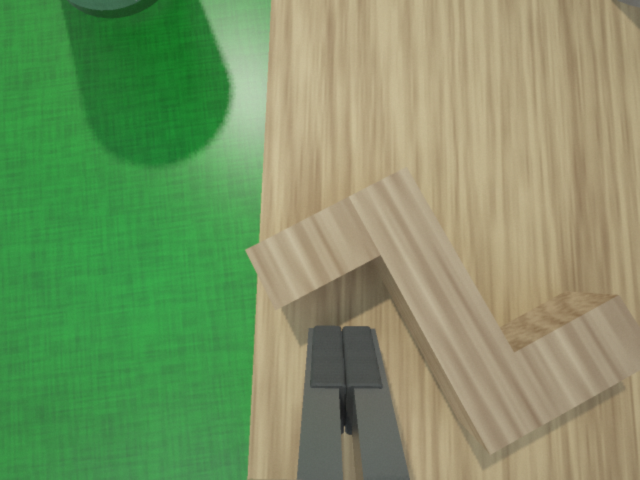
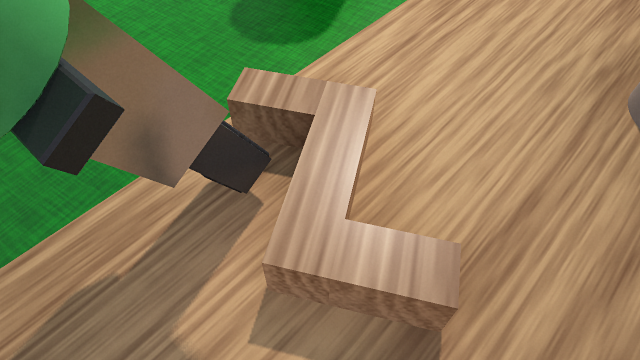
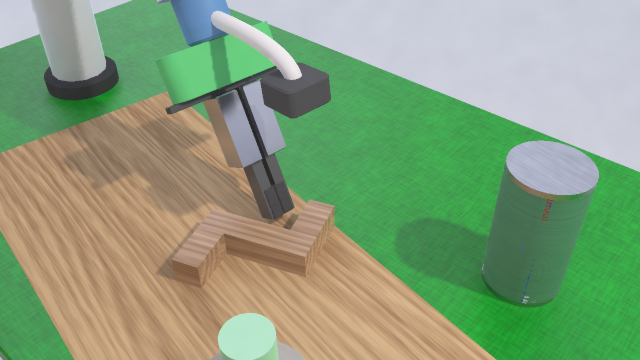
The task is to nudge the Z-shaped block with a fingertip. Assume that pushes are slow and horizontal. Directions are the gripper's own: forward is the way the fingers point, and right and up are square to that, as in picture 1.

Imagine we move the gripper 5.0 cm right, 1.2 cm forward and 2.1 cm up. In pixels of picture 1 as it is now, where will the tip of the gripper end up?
(463, 289)

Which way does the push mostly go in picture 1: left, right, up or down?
right

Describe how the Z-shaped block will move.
It slides along with almost no turn.

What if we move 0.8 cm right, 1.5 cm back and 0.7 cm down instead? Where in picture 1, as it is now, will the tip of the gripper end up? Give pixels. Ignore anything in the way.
(363, 392)
